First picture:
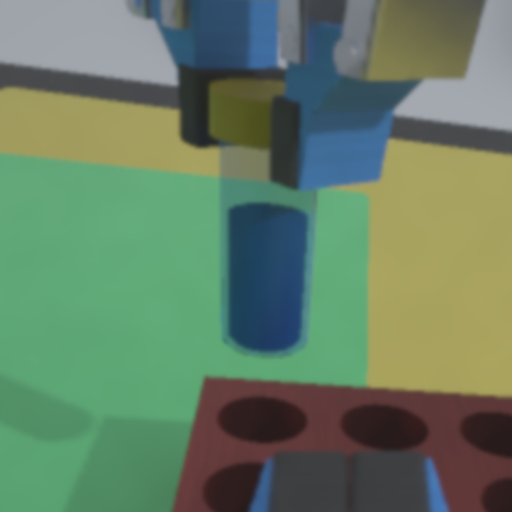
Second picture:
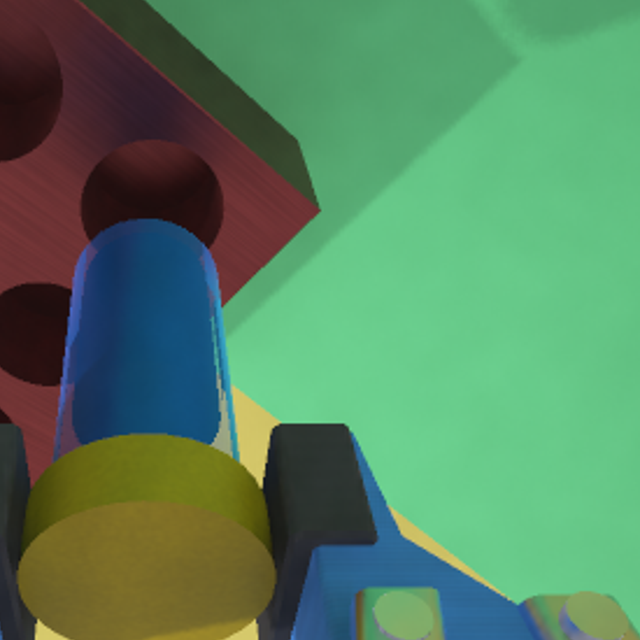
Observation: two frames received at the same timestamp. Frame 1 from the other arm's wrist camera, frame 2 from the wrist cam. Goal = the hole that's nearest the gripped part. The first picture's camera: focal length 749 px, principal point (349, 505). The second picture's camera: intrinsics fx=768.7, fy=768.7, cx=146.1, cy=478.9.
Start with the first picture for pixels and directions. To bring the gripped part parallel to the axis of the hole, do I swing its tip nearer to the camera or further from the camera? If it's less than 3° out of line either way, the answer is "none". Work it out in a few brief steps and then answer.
If it were straight, the gripped part would be seen about 65° from end-on
It's seen about 65° from end-on
Its tail end leans 65 - 65 = 0°
So: none
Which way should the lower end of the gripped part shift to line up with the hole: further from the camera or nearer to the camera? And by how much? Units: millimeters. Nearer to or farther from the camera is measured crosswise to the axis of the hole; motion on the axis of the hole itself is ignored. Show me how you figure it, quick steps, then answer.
The first picture: tip at (264, 340), hole at (262, 418)
The second picture: tip at (145, 282), hole at (152, 212)
Let g be the gap along the axis, d the offset away from the first picture's camera, and s the offset to the right in the first picture
s ≈ -0.1 mm
In the first picture it looks 19.4 mm out along the axis: 0.86 g + 0.51 d = 19.4
In the second picture it looks -1.1 mm across the axis (right is positive): 0.79 d - 0.61 s = -1.1
Solving: g = 23.4 mm, d = -1.5 mm
So: further, 1.5 mm
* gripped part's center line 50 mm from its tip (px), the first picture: (271, 120)
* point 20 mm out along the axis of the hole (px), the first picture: (264, 351)
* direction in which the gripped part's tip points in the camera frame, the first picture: [-0.10, 0.79, 0.60]
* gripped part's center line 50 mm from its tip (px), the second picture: (146, 543)
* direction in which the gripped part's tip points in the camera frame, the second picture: [0.00, -0.72, 0.69]
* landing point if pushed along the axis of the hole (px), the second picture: (145, 206)
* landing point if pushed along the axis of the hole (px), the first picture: (261, 421)
